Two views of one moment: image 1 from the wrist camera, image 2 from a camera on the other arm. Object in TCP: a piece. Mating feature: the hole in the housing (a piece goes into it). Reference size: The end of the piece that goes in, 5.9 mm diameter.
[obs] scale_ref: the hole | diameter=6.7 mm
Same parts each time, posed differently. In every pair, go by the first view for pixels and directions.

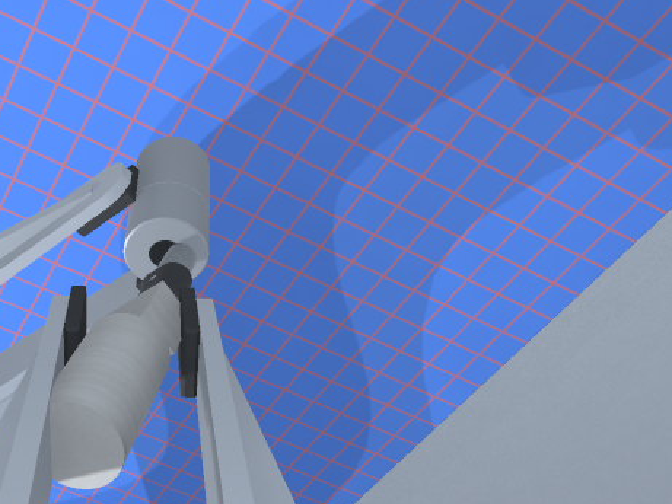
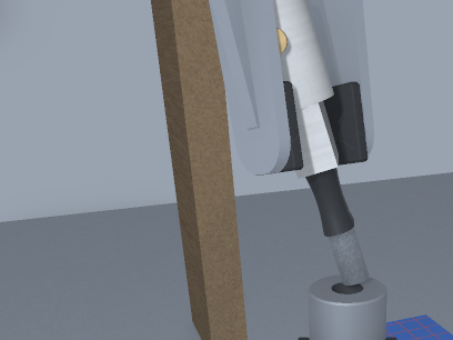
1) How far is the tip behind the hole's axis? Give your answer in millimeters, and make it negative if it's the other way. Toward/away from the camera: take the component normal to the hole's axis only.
-0.4

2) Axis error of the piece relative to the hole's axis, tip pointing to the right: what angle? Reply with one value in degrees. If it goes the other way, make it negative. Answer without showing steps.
12

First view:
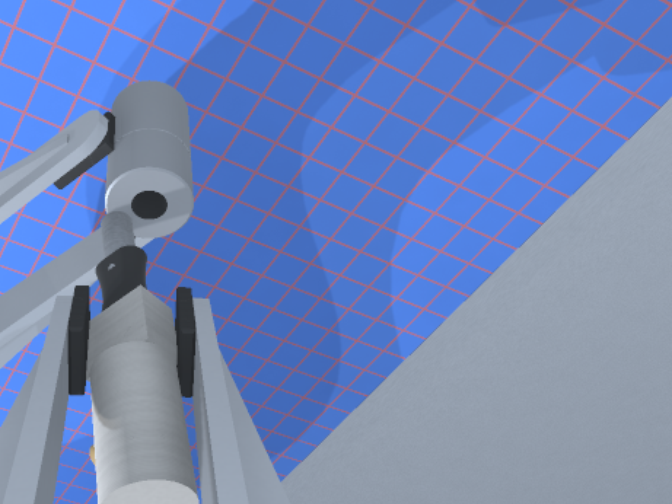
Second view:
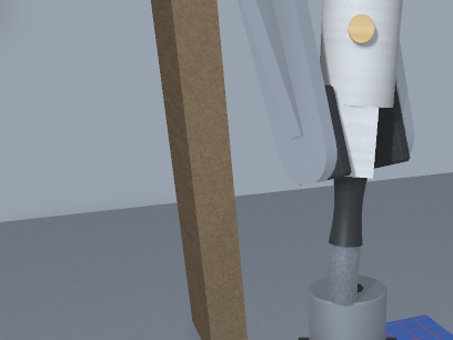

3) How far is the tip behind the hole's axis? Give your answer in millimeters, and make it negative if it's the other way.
4.0

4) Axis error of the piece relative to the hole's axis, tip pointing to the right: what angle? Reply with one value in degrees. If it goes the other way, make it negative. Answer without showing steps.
-6
